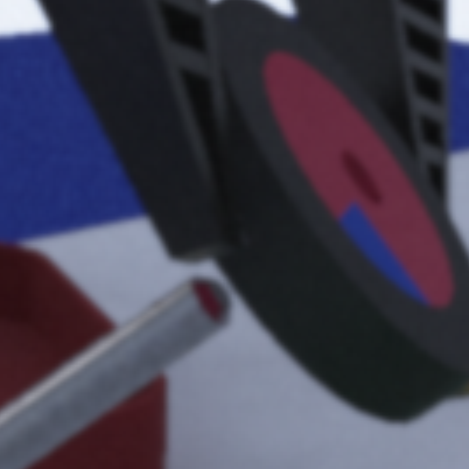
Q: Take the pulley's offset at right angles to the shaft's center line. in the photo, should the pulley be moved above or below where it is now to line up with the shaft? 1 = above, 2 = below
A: 2

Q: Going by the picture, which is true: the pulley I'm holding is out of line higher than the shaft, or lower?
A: higher
